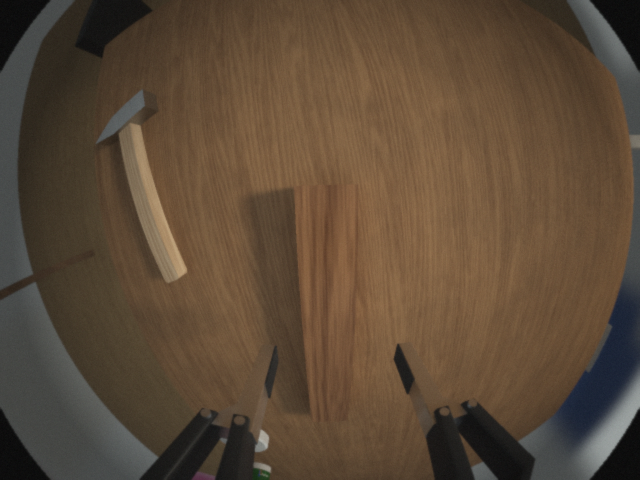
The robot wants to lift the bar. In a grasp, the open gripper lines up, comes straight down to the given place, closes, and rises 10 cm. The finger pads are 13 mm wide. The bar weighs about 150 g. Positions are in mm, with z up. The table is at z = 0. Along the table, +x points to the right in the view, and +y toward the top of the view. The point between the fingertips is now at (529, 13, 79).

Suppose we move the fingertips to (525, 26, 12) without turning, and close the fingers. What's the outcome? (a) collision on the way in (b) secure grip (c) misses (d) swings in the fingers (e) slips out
b
